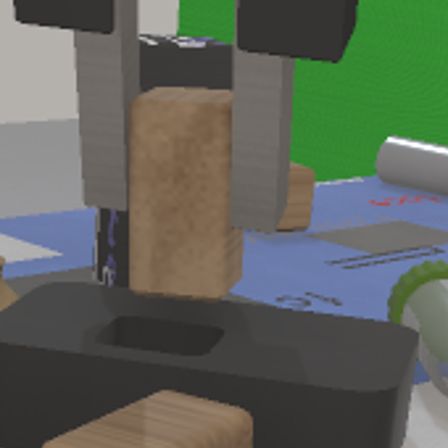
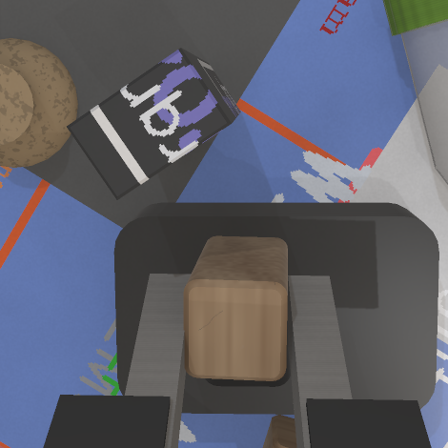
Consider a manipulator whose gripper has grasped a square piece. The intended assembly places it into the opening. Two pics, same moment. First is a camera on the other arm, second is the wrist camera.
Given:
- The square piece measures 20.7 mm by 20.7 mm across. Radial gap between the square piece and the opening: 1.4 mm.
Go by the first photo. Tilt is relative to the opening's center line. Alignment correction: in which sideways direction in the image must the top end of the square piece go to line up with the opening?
Right
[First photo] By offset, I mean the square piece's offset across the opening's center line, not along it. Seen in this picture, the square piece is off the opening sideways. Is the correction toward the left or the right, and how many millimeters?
Toward the left, 5 mm
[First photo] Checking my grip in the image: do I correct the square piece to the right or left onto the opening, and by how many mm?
Left, 5 mm
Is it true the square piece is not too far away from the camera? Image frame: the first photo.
No
